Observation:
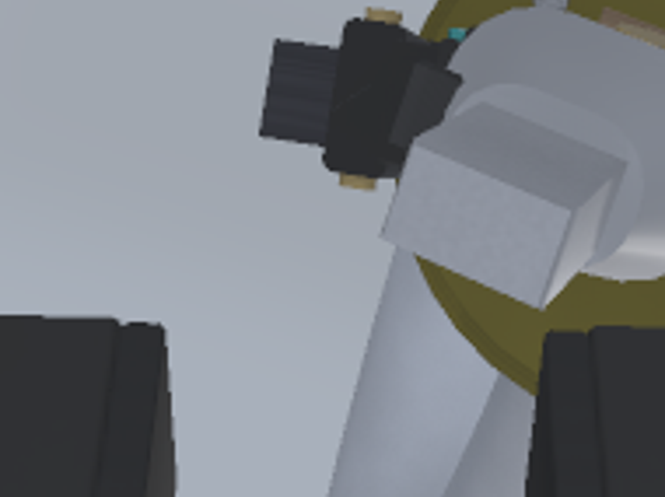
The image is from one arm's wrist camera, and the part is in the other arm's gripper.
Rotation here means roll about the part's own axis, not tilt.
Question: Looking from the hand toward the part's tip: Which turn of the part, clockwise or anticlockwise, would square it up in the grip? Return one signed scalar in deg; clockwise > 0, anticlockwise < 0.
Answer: 14

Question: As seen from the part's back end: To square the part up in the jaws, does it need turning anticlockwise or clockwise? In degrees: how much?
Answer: Clockwise, 14°

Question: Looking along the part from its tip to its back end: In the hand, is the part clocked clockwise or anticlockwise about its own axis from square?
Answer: Clockwise

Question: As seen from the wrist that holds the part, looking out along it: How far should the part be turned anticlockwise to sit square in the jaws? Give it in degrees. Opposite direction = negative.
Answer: -14
